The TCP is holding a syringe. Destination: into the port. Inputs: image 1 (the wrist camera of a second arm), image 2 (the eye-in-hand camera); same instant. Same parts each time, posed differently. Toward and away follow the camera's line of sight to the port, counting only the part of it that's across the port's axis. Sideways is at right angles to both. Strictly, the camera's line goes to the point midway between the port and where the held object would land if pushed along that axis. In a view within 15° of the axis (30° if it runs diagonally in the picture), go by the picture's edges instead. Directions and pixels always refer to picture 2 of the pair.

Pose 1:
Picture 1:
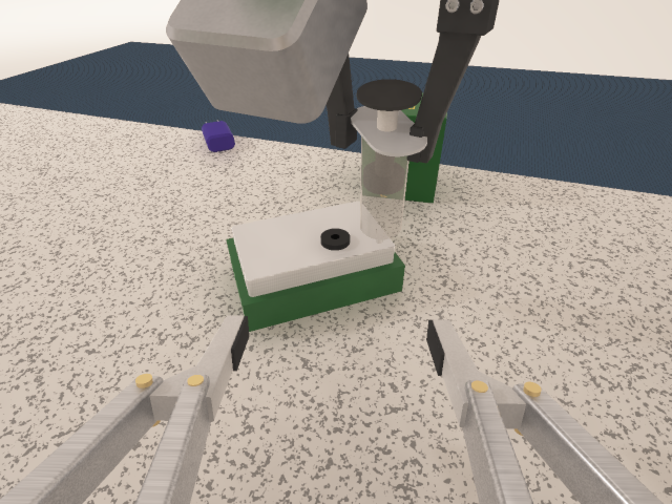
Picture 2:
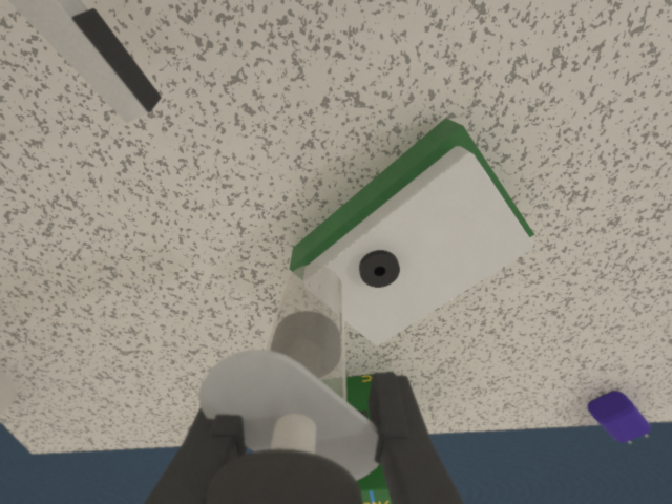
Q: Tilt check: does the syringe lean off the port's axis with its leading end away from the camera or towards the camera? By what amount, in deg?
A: away, 7°
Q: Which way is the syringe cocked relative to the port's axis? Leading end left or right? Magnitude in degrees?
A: right, 1°
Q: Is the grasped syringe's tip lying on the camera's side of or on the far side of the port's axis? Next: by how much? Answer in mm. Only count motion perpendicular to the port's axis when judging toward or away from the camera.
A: camera's side, 4 mm
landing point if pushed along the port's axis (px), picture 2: (316, 269)

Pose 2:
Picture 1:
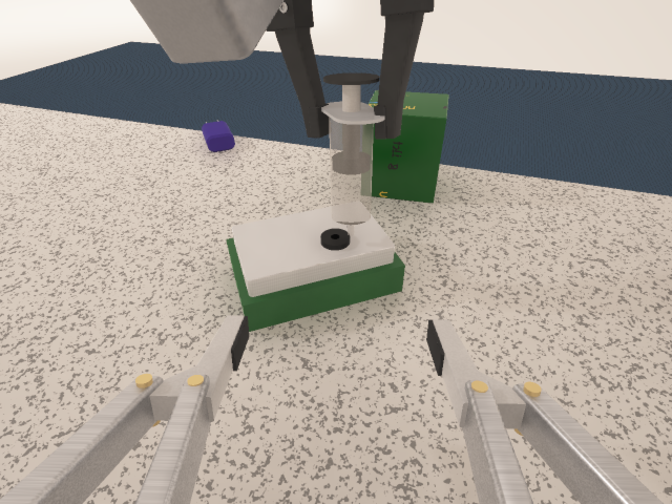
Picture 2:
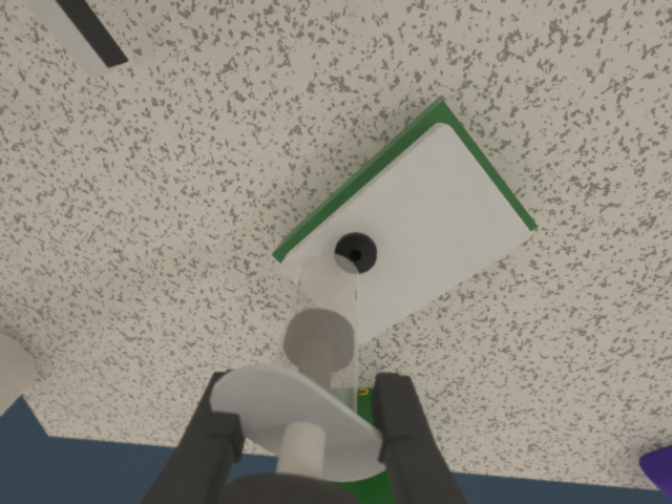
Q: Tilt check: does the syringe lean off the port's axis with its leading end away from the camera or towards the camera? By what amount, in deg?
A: towards, 6°
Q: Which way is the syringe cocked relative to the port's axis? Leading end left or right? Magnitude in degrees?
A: left, 4°
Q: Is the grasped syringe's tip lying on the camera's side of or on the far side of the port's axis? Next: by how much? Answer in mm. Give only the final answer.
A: far side, 4 mm
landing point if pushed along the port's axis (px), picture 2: (333, 258)

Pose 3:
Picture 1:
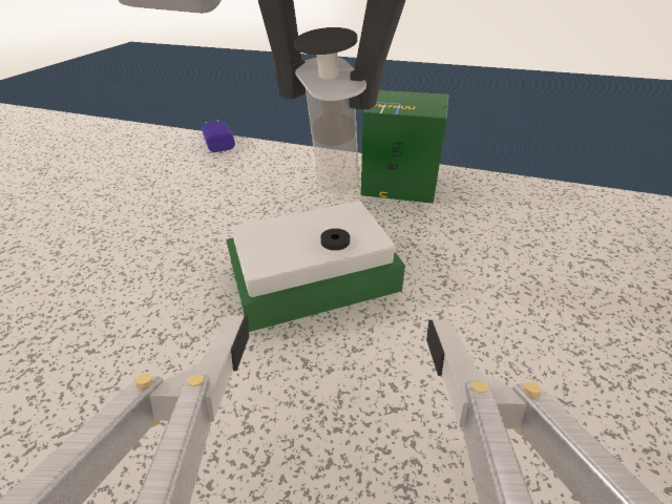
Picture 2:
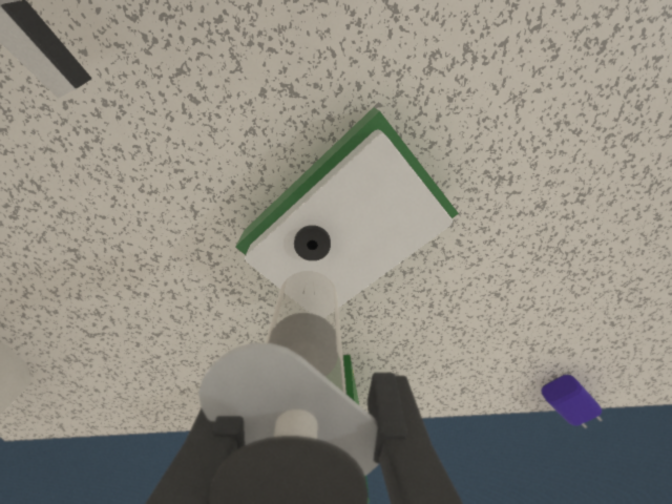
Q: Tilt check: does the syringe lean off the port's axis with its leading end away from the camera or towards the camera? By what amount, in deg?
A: away, 9°
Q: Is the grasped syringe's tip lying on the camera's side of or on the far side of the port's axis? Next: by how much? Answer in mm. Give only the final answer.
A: far side, 6 mm
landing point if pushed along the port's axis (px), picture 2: (311, 257)

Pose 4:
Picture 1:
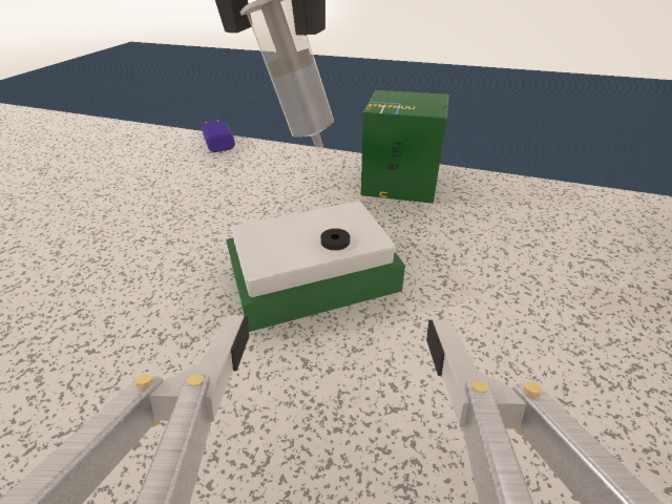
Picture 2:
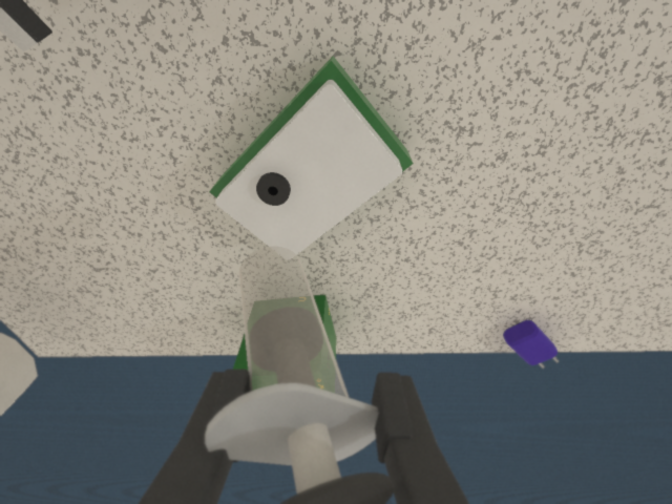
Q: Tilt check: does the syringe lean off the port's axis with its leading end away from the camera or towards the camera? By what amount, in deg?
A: away, 8°
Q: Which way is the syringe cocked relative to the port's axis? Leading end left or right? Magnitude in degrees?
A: left, 17°
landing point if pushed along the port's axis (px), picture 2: (287, 191)

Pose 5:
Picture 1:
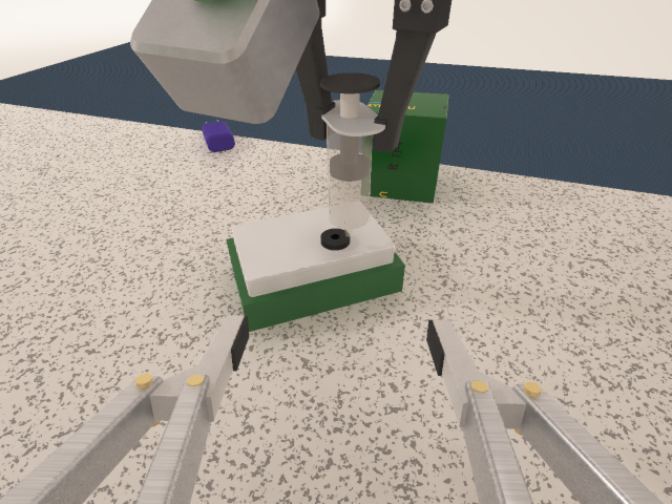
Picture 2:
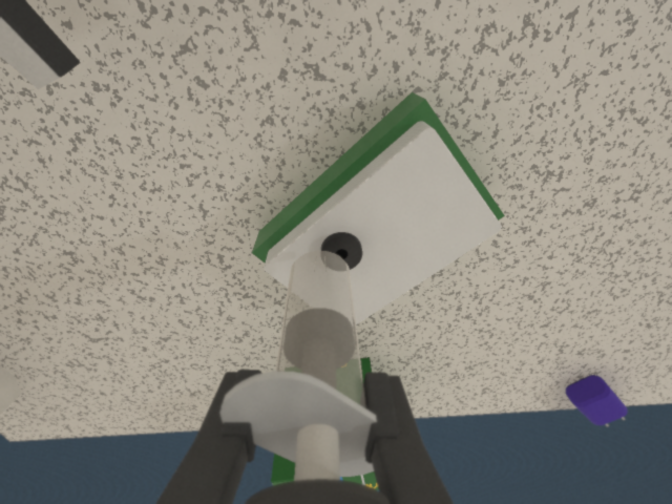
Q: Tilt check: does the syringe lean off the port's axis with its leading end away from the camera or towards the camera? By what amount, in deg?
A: 0°
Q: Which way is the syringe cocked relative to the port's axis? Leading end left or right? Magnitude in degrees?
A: 0°
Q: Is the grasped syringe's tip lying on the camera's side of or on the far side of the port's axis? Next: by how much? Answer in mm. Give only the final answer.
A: camera's side, 1 mm
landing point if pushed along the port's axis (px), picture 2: (320, 252)
